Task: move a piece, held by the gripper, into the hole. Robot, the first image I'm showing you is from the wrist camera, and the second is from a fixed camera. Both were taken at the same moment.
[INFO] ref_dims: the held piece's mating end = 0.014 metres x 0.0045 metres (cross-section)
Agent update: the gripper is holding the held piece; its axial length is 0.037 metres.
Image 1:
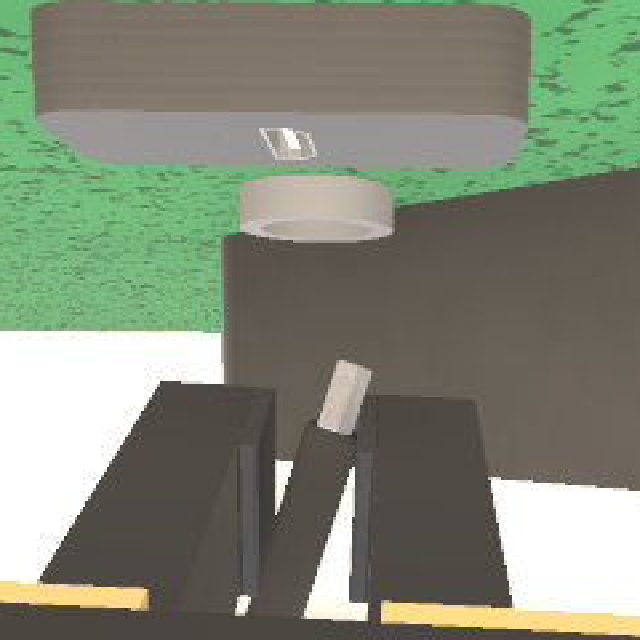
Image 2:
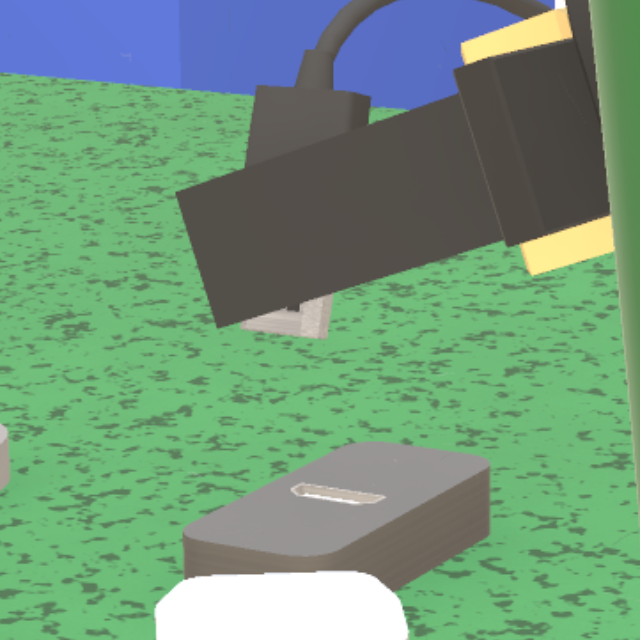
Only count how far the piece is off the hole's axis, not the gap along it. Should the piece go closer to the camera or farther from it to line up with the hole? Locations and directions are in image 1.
Closer

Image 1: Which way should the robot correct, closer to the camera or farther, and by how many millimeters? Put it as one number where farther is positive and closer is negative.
-3.6 mm

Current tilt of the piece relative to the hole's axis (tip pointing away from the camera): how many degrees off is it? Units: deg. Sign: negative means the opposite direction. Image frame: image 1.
-2

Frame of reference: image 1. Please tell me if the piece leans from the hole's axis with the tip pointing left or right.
right

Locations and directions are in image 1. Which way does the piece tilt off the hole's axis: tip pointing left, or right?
right

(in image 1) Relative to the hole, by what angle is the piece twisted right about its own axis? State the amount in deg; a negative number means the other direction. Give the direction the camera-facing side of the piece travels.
2

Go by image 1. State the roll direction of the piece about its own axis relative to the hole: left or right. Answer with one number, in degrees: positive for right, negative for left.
2
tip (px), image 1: [356, 365]
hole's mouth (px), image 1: [290, 144]
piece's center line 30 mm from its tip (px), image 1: [289, 571]
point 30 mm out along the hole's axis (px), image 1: [292, 383]
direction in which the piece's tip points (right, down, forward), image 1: [0.32, -0.94, -0.15]
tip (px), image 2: [280, 334]
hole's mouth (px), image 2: [334, 494]
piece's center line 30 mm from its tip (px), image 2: [307, 138]
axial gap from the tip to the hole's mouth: 27.4 mm
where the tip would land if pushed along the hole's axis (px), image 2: [283, 505]
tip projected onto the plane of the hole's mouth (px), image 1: [357, 153]
